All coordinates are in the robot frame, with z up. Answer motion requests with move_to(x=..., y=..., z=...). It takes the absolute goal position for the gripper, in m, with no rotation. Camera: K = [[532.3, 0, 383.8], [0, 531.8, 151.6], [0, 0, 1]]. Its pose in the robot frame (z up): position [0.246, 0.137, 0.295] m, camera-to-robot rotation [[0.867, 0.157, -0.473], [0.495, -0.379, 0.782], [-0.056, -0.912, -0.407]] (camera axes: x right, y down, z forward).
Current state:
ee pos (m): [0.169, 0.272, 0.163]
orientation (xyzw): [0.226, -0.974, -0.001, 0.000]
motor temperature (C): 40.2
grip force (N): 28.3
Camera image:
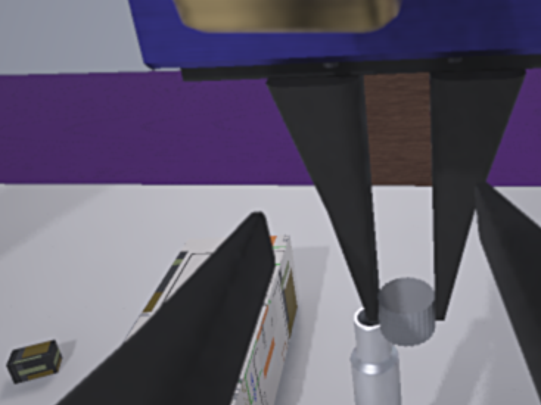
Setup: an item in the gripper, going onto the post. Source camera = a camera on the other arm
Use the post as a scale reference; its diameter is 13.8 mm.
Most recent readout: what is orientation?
[0.226, -0.974, -0.001, 0.000]

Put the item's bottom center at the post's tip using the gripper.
move_to(x=0.154, y=0.271, z=0.163)
